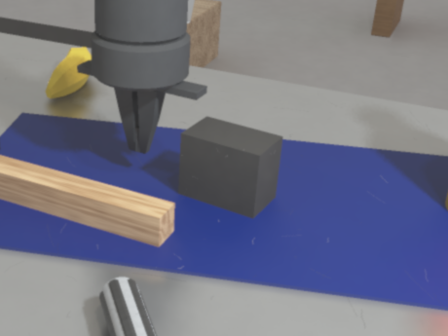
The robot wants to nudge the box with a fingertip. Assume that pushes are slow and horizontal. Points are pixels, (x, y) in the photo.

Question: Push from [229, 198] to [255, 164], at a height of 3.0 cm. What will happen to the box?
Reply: It slides, and turns counterclockwise by about 25° (seen from above).
